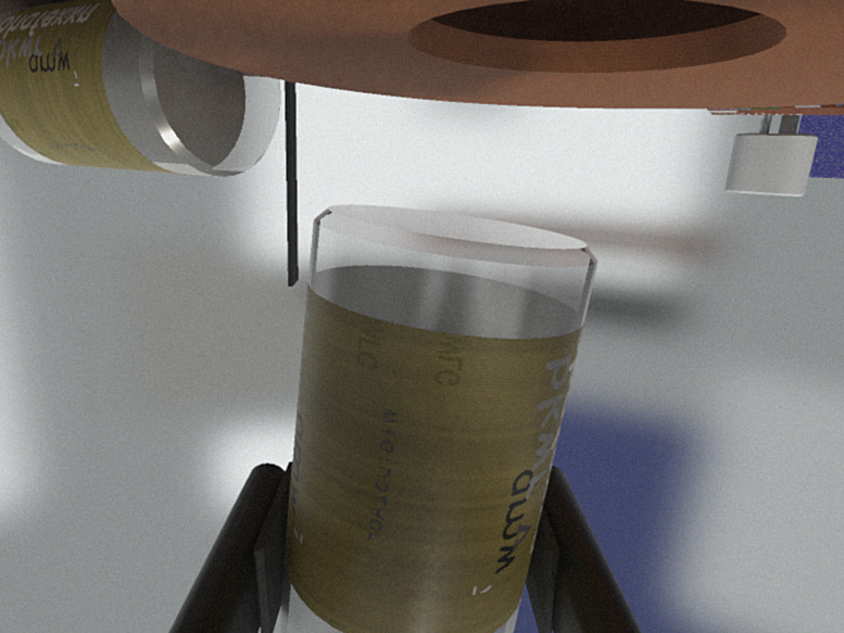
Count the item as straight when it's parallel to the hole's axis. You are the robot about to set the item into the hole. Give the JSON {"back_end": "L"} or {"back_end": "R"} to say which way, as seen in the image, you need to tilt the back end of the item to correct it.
{"back_end": "R"}
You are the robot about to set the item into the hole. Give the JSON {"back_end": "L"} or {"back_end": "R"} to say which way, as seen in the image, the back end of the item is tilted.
{"back_end": "L"}
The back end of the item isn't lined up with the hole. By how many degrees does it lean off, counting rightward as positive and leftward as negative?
-5°
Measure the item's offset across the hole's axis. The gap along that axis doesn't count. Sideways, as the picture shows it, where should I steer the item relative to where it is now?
Further right
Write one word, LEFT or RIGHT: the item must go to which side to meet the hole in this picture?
RIGHT
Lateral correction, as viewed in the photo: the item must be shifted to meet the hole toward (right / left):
Right
